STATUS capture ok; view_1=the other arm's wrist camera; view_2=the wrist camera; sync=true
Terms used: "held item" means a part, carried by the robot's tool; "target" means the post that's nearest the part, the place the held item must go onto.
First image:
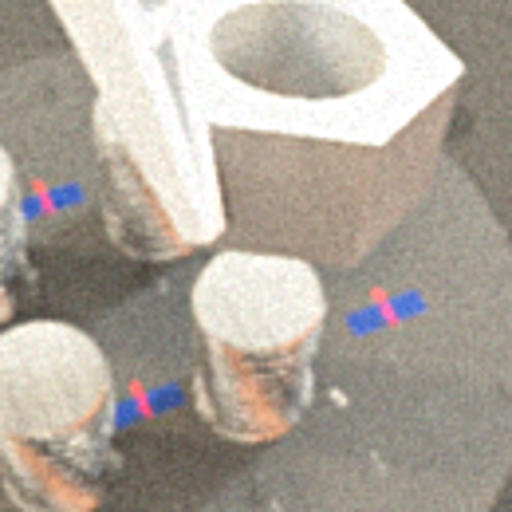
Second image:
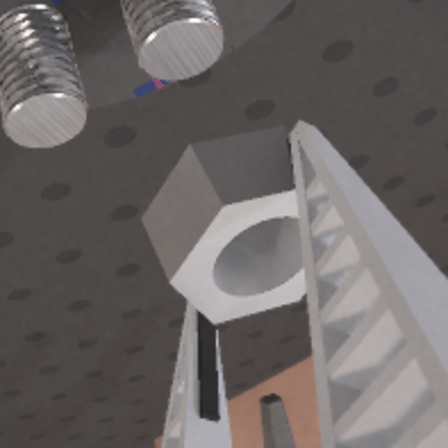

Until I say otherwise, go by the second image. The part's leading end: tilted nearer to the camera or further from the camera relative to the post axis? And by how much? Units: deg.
Further, 12 degrees
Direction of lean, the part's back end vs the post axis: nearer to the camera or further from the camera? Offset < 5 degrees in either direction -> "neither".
Nearer
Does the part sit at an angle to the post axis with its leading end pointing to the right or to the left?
Left
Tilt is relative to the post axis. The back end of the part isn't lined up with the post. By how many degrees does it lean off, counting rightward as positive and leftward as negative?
+7°
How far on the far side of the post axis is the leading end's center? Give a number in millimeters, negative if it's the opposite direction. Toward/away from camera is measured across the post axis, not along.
6
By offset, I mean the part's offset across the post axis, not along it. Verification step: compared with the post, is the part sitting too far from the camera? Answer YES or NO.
YES
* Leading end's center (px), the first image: [277, 172]
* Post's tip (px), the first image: [259, 294]
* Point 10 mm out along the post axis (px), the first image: [262, 262]
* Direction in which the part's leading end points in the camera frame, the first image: [-0.08, 0.63, 0.77]
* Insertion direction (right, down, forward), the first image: [0.00, 0.43, 0.90]
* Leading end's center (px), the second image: [230, 197]
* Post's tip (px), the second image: [182, 52]
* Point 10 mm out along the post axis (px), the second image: [193, 80]
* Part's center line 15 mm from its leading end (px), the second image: [255, 241]
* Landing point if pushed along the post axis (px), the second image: [184, 68]
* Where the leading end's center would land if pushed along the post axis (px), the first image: [262, 326]
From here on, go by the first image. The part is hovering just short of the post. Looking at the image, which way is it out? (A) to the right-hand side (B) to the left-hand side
A
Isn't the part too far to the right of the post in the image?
Yes
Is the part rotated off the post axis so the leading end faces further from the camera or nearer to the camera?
Nearer
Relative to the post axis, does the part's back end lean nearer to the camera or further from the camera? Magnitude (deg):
Further, 14 degrees
